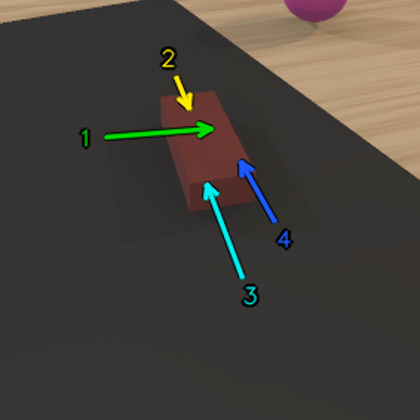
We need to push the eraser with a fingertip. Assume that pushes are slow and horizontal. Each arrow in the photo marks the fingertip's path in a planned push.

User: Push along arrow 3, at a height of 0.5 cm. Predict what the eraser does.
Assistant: It slides along with almost no turn.
